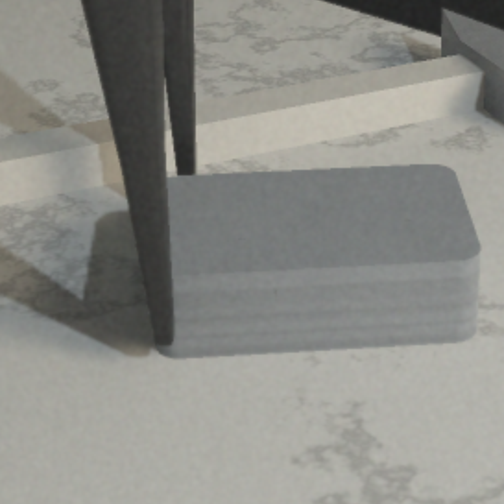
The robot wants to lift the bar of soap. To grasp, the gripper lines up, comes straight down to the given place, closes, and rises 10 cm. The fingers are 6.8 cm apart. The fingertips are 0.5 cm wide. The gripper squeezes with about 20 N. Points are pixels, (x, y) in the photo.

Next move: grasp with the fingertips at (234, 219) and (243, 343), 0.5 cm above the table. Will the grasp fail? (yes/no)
no
